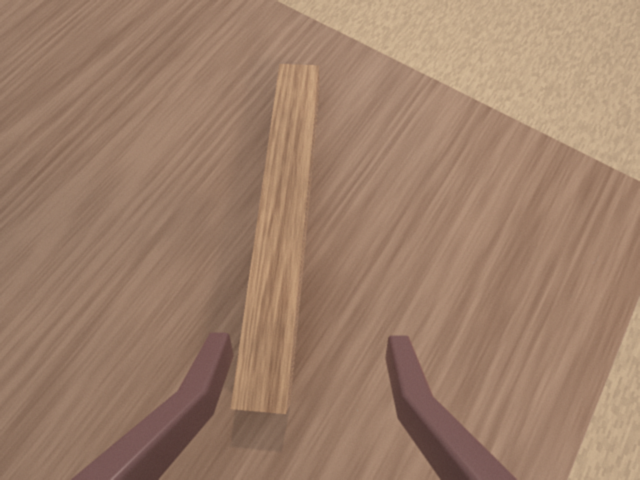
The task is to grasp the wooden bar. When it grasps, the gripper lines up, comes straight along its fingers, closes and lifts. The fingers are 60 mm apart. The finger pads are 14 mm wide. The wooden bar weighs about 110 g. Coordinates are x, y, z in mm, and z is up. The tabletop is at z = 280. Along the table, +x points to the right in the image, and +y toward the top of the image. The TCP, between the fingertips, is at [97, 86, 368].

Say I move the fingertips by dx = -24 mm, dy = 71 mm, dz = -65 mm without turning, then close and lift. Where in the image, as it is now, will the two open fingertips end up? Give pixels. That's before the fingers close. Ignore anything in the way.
[234, 226] and [324, 227]

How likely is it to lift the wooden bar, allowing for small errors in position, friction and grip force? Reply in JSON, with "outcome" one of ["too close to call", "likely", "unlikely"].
{"outcome": "likely"}

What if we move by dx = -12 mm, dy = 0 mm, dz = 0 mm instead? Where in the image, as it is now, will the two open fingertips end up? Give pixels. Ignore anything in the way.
[202, 345] and [356, 348]

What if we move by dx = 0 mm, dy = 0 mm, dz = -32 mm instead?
[251, 341] and [373, 343]

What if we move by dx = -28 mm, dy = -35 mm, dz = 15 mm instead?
[117, 465] and [309, 471]
